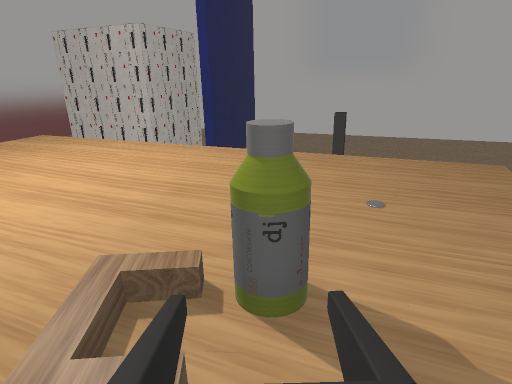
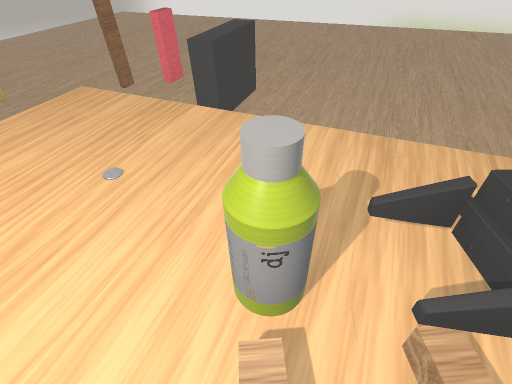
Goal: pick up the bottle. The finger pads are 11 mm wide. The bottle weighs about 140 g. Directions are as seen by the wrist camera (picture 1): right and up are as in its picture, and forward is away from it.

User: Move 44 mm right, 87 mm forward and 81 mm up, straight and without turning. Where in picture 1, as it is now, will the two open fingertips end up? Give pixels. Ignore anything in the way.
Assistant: [272, 150] and [361, 148]

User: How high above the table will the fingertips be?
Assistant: 92 mm

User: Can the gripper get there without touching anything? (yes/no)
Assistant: no

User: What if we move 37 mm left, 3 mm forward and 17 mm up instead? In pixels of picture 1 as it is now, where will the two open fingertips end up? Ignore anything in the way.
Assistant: [108, 264] and [247, 261]

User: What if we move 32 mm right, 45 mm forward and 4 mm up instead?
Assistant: [255, 271] and [363, 269]

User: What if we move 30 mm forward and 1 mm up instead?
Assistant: [198, 284] and [315, 281]
